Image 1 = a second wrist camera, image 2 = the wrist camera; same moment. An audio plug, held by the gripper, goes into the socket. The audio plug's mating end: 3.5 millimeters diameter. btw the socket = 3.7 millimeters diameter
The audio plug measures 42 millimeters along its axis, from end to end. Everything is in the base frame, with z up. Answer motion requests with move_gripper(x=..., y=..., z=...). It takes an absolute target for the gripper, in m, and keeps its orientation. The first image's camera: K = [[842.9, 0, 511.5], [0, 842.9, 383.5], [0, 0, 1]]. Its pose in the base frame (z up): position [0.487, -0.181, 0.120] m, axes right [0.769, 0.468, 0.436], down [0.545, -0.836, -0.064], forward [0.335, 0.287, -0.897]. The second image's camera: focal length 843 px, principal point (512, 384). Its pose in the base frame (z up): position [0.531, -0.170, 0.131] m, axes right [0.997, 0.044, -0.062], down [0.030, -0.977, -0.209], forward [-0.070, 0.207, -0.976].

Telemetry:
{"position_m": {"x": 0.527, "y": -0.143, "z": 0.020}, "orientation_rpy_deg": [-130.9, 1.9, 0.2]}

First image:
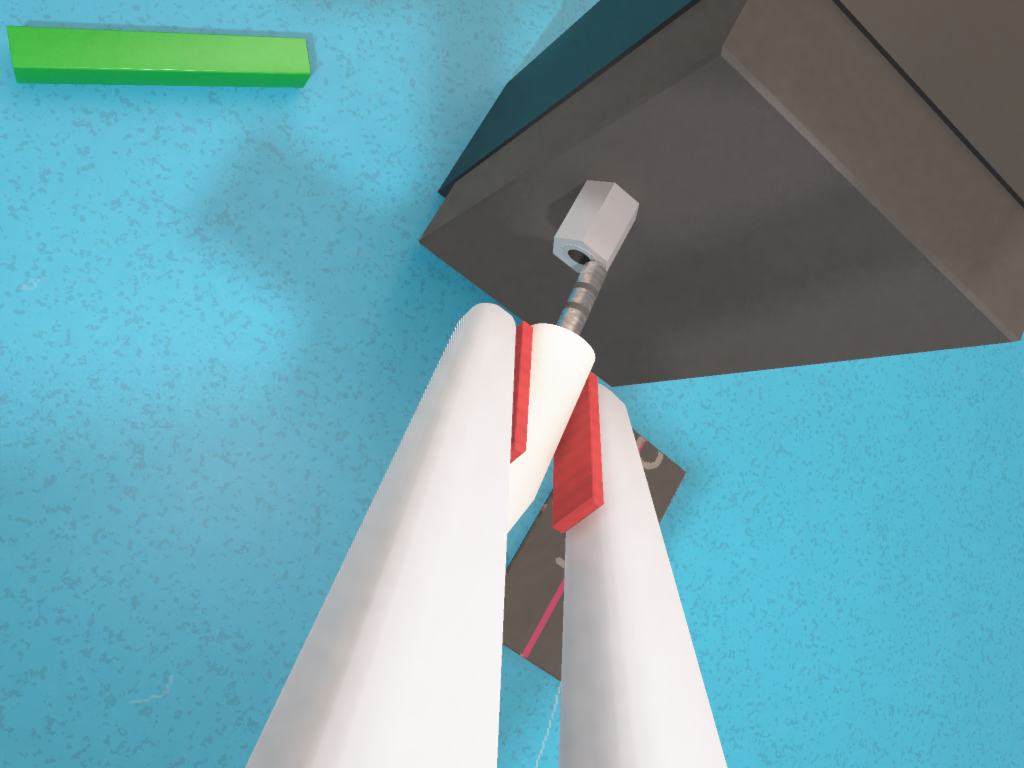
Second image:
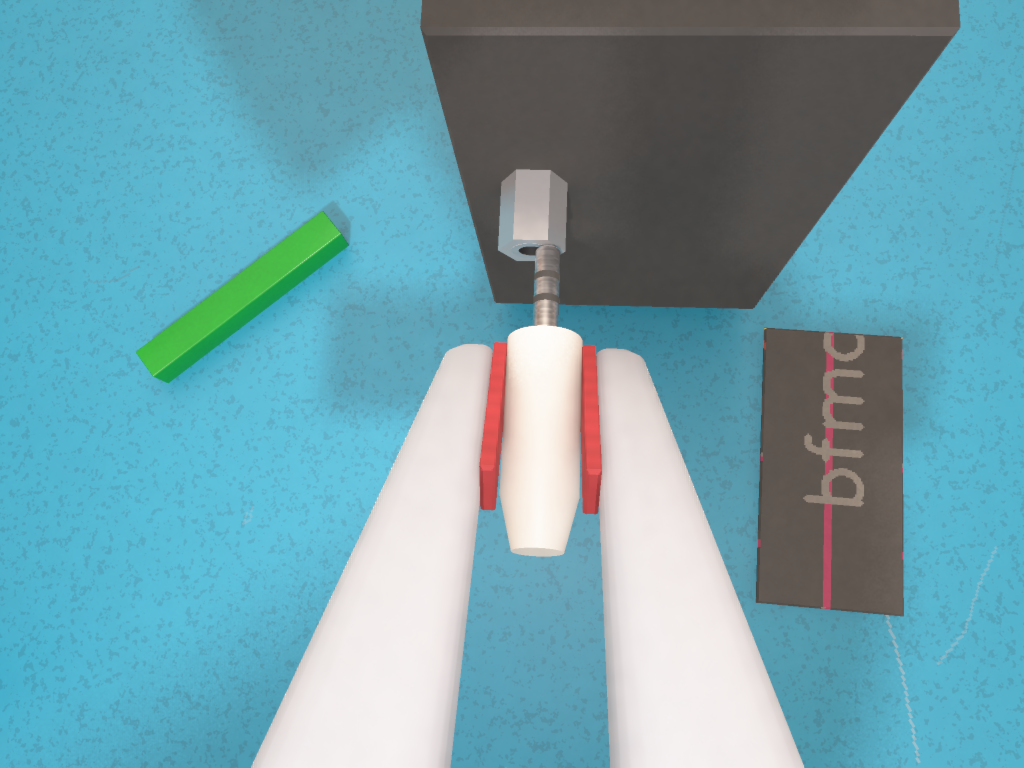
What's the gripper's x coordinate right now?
0.527 m
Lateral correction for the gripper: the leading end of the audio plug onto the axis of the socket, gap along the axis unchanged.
move_gripper(x=0.525, y=-0.143, z=0.018)
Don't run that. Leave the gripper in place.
move_gripper(x=0.527, y=-0.143, z=0.020)
